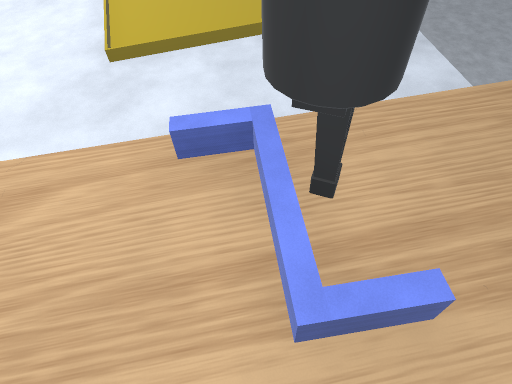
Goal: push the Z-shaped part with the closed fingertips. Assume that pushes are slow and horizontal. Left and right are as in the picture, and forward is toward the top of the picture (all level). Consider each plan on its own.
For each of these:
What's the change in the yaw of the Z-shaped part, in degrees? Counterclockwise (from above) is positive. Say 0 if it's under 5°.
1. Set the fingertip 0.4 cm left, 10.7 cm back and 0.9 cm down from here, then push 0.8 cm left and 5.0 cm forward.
0
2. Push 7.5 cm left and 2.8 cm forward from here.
18
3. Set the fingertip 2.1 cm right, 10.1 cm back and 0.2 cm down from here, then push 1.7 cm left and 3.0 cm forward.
0
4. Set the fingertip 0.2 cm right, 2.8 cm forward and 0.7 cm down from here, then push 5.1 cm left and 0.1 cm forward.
15
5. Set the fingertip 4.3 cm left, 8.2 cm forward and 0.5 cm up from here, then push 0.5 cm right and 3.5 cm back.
0
